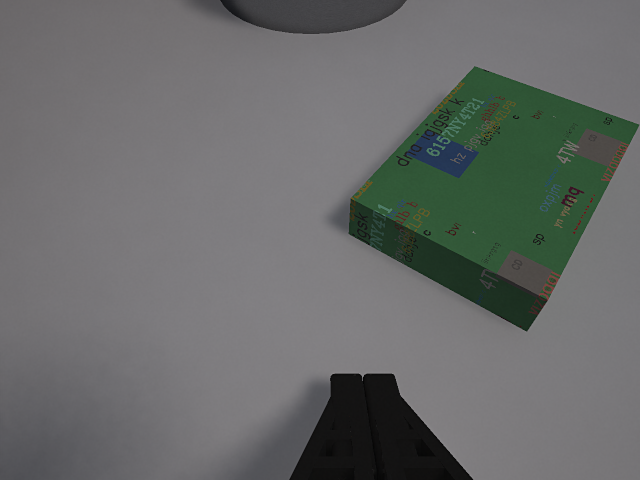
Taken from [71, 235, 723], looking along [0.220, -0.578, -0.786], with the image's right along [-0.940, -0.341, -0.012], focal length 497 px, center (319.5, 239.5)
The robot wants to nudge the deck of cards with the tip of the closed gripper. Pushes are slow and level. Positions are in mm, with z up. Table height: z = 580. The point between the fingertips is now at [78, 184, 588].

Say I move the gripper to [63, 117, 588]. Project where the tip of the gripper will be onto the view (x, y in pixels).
[462, 233]

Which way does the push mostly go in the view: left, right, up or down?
up

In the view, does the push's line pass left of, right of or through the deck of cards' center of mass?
Through it

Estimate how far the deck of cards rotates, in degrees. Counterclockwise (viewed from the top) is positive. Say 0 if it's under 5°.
0
